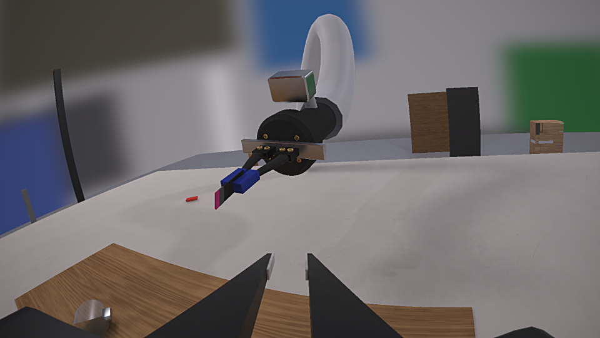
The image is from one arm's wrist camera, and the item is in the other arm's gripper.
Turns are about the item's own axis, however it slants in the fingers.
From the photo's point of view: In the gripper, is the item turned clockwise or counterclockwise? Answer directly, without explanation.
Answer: clockwise
